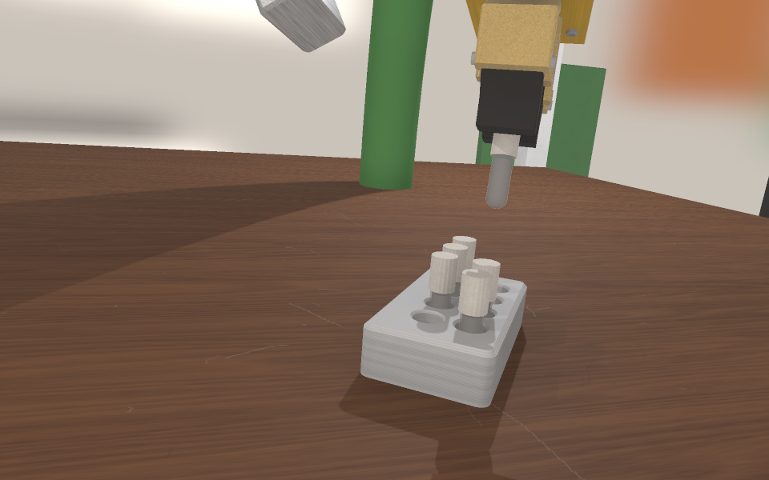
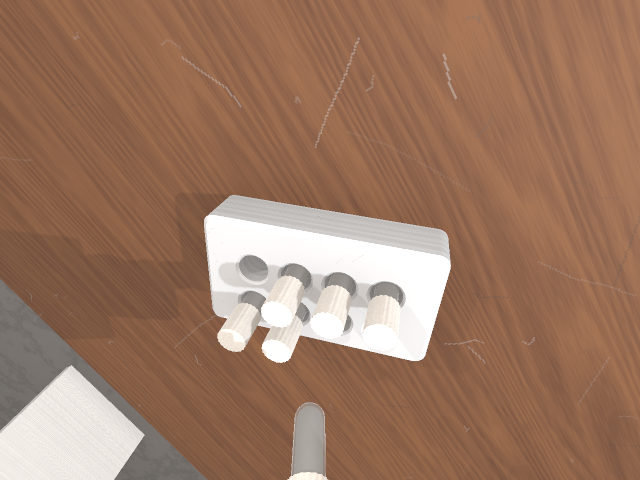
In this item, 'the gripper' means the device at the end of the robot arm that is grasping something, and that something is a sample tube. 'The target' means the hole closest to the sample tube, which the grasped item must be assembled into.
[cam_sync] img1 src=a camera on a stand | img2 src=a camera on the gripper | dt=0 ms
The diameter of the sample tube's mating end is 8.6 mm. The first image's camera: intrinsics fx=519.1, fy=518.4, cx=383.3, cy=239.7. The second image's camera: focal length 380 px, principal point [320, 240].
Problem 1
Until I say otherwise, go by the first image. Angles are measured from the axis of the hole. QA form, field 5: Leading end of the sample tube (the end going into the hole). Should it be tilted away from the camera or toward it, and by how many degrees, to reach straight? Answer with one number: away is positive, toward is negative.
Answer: 14°
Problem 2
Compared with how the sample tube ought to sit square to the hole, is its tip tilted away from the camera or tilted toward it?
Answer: Toward it
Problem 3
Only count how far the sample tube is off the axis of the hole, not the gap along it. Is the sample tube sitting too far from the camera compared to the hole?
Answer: Yes
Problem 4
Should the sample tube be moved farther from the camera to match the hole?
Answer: No
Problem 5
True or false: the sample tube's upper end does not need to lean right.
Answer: true
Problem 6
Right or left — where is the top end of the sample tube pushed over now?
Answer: It is pushed over to the right.
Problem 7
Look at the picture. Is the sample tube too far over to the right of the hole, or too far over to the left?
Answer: left
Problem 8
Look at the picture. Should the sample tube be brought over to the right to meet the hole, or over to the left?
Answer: right
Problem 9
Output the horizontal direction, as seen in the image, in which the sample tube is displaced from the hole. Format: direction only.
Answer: left
